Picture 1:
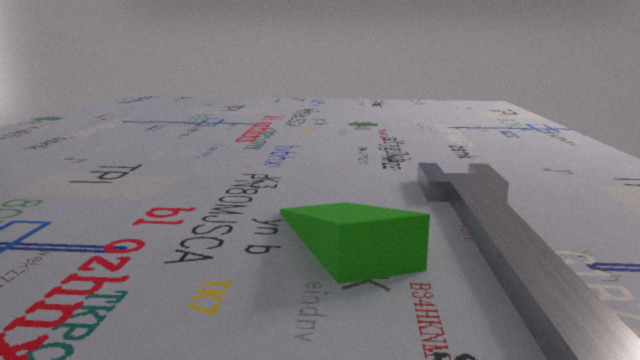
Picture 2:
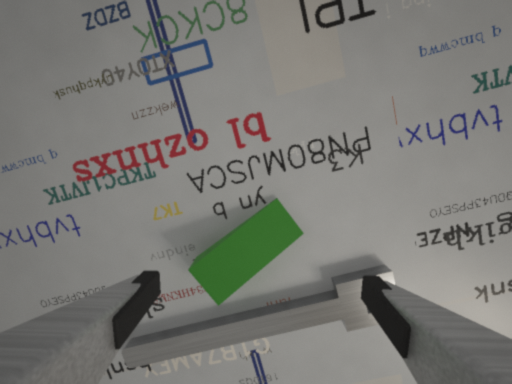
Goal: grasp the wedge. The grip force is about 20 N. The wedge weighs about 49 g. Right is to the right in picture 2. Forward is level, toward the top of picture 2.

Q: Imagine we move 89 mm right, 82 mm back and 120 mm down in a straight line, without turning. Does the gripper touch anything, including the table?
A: Yes.
